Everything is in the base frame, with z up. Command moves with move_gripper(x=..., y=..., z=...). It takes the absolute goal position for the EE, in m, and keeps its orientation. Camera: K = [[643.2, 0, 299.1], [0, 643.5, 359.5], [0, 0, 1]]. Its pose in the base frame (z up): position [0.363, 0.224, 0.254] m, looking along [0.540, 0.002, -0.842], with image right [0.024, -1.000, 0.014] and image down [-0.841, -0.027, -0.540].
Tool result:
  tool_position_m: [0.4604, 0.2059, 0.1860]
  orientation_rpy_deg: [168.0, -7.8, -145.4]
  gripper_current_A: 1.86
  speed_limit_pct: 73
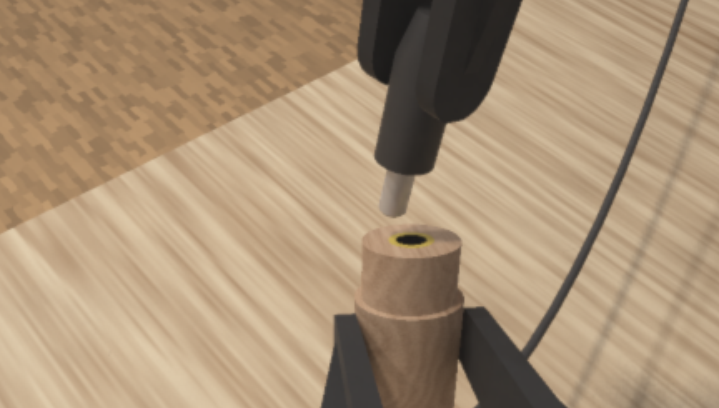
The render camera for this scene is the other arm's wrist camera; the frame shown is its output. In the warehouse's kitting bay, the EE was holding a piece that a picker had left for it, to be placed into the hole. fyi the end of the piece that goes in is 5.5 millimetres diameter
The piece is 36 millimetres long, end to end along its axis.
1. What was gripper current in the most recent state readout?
1.86 A
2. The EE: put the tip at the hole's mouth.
move_gripper(x=0.4568, y=0.2017, z=0.1823)
